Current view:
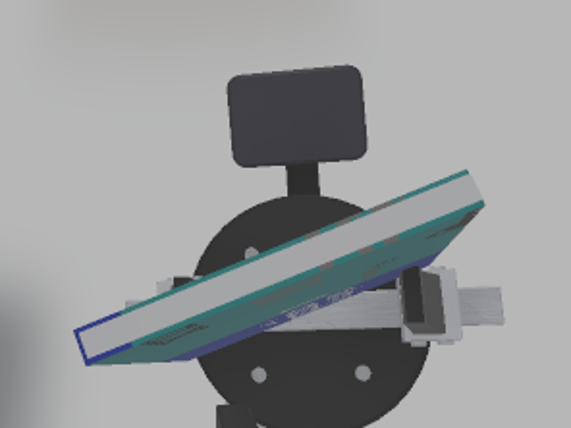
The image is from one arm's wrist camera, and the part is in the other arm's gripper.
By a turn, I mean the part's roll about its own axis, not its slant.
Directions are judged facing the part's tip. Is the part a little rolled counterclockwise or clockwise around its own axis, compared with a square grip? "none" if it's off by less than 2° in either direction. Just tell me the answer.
Counterclockwise
